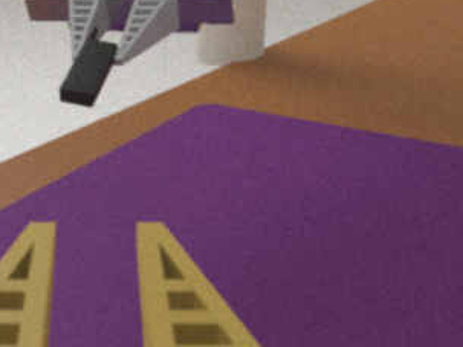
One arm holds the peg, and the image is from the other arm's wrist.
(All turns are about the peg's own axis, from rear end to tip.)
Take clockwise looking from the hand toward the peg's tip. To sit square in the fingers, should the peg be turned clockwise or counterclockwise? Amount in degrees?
10° clockwise

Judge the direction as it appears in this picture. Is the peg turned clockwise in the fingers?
Yes

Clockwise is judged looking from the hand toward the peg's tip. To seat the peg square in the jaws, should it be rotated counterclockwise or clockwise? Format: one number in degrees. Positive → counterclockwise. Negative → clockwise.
-10
